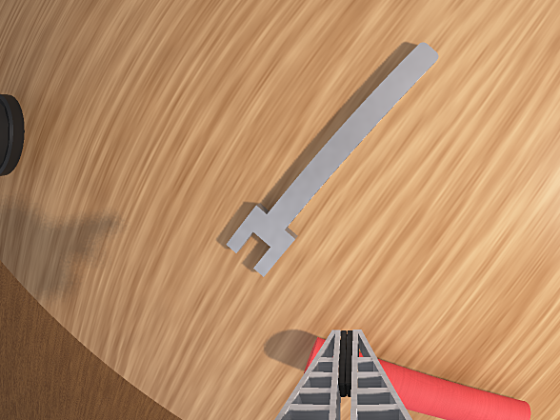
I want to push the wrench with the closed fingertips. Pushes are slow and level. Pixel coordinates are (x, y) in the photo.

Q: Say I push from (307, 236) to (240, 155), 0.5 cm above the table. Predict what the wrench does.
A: It slides, and turns clockwise by about 35° (seen from above).
